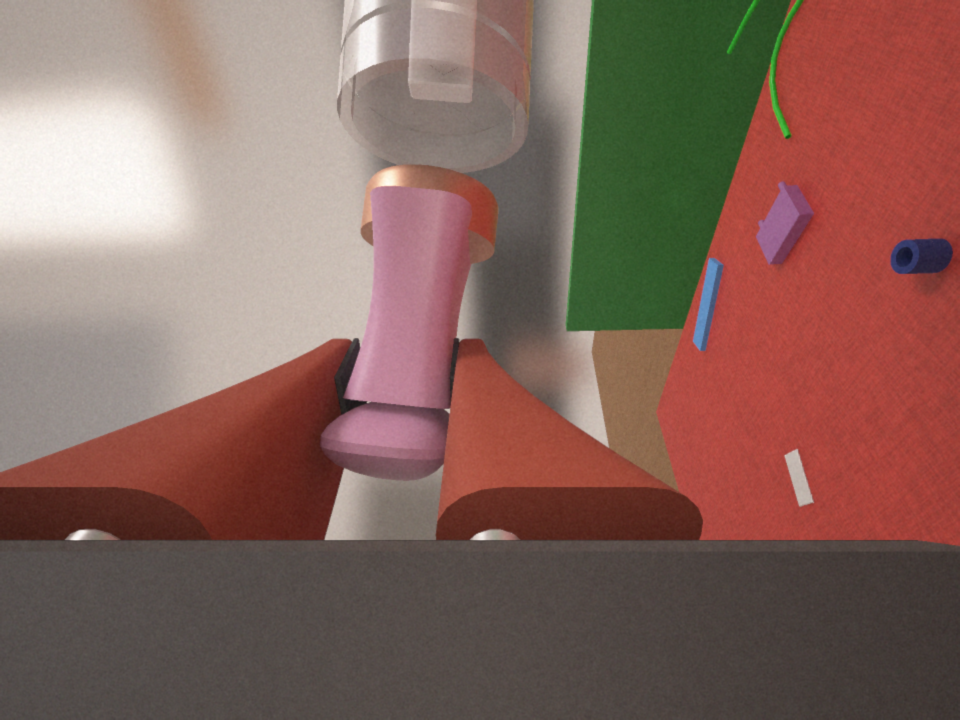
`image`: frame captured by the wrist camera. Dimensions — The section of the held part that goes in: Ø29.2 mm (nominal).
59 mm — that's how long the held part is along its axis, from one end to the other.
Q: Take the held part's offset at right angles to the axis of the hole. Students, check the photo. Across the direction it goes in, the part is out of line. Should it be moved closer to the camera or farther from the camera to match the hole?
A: Closer
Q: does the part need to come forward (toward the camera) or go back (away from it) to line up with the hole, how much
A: forward, 8.0 mm
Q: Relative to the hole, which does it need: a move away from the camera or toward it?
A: toward
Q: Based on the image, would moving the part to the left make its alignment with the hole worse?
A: No
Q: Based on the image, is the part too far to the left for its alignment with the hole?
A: No
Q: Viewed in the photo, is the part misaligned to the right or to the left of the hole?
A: Right
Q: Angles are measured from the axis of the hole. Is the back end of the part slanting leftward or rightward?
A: It slants leftward.
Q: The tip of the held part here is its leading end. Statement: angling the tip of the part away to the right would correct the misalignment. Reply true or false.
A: false
